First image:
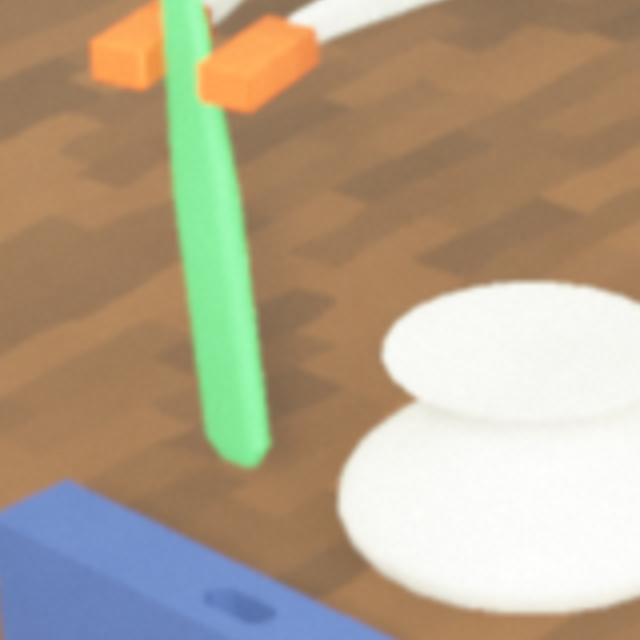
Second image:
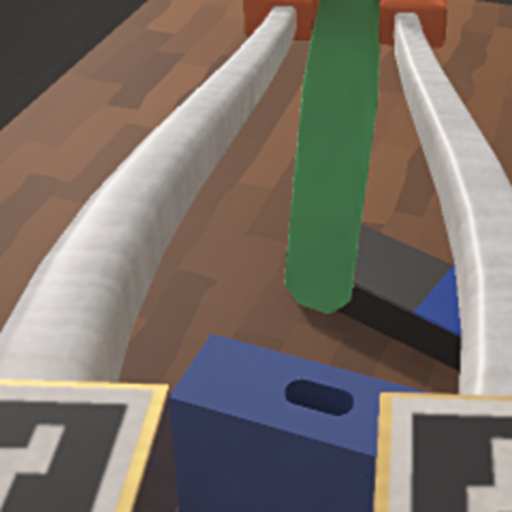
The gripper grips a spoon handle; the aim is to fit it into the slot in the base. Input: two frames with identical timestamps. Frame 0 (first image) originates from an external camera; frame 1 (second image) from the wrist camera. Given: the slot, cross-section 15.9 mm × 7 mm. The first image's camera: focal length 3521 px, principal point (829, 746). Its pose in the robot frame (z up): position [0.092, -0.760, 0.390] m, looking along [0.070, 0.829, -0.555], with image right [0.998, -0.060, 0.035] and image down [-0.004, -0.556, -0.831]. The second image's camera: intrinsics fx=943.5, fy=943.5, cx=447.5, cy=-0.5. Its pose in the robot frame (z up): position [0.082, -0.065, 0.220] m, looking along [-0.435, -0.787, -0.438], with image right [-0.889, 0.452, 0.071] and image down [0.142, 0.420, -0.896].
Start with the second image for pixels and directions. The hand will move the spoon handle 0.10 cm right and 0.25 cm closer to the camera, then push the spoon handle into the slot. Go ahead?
Not yet. That move goes the wrong way. Tilt the spoon handle's top 4° left, pivoting on its lower end. Move the spoon handle 0.10 cm right and 0.25 cm farther from the camera. Then guide it straight in.
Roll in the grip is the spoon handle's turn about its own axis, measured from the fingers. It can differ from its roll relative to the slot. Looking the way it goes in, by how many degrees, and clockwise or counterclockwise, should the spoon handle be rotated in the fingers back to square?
It should be rotated 18° counterclockwise back to square.
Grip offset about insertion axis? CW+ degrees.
+18°
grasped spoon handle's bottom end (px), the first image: (240, 458)
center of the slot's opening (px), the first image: (239, 605)
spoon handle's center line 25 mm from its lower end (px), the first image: (224, 330)
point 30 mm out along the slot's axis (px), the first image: (229, 462)
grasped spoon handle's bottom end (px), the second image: (315, 303)
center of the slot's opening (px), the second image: (319, 397)
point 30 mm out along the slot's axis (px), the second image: (320, 293)
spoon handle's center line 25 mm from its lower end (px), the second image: (327, 207)
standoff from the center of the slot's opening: 2.96 cm
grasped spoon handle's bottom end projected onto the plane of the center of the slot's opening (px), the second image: (314, 406)
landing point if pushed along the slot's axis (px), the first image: (249, 599)
